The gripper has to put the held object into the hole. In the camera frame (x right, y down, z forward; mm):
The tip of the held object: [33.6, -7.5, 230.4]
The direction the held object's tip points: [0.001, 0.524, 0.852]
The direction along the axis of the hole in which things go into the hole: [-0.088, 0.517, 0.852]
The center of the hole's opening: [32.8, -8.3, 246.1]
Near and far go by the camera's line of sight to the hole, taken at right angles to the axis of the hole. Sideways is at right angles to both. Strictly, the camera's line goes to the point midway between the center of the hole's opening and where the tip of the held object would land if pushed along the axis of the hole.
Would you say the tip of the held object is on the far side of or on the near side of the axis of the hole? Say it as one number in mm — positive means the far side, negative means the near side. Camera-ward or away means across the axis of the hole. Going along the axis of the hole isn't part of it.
-8.3
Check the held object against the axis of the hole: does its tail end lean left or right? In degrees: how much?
4.9 degrees left
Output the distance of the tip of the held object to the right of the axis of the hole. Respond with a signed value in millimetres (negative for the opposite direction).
+2.9
